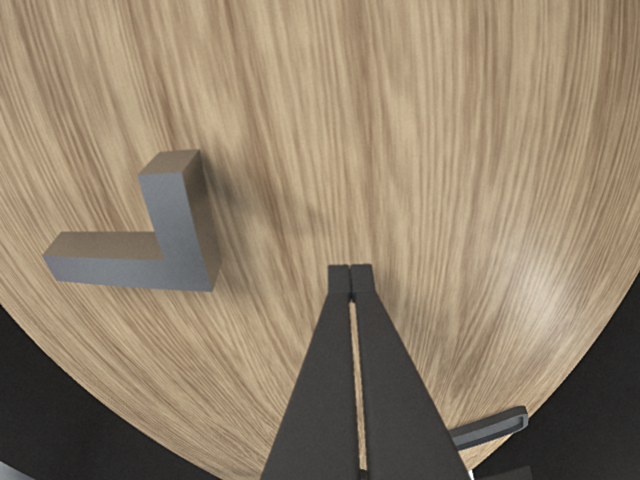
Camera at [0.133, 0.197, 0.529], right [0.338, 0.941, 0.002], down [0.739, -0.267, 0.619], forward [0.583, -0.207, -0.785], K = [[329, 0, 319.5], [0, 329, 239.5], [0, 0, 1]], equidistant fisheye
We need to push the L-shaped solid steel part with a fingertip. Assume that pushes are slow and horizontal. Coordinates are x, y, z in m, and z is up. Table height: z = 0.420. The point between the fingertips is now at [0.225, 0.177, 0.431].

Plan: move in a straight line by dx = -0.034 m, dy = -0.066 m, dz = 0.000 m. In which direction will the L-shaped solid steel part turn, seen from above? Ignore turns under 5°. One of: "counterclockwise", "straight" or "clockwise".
straight

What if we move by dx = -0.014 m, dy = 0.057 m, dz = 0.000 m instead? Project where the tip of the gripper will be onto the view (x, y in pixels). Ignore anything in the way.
[480, 205]

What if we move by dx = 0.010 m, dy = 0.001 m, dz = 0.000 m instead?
[358, 285]
